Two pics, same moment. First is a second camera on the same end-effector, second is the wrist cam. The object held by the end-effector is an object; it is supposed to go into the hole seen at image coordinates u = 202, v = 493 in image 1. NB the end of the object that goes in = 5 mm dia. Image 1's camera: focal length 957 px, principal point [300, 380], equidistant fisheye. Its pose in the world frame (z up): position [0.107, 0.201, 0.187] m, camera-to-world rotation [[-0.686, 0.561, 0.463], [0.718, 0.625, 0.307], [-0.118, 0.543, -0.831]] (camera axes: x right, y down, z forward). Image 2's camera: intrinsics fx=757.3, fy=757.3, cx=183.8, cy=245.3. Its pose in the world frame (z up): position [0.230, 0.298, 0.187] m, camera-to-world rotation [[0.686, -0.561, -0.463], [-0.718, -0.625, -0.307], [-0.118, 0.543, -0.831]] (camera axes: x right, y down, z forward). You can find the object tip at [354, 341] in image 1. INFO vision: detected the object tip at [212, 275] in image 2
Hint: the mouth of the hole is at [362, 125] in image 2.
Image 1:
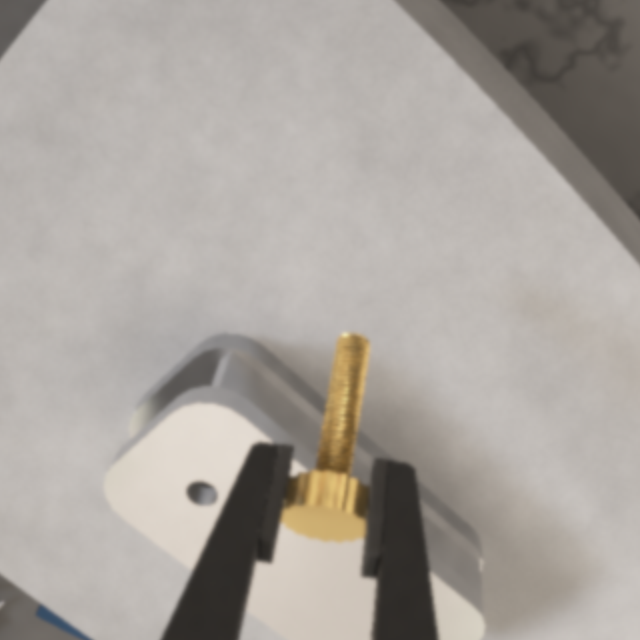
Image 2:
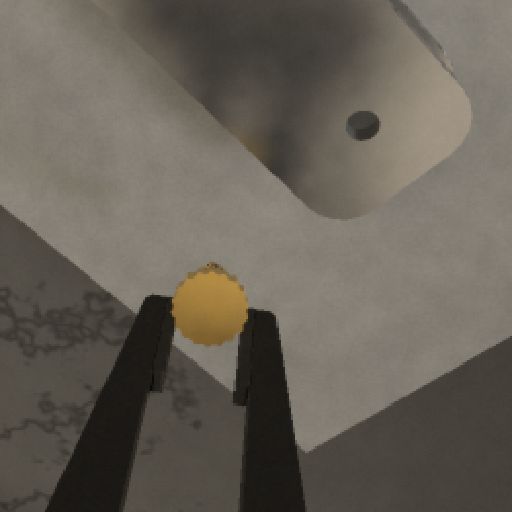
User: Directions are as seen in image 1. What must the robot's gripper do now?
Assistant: Tilt the object's tail end 25° towards the camera, pivoting on its tip. Shift the object 17.4 mm left and 36.5 mm away from the camera. Then guide it straight in.
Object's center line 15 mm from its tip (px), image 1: [339, 431]
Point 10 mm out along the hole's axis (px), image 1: [189, 533]
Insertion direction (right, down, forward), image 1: [0.12, -0.54, 0.83]
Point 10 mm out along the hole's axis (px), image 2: [367, 151]
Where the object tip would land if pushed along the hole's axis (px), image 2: [212, 272]
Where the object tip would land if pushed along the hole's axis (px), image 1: [354, 337]
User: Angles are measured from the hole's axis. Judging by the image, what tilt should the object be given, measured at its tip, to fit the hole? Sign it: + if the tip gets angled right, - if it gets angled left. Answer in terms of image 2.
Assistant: 4°
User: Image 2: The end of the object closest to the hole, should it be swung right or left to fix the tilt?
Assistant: It should be swung right.
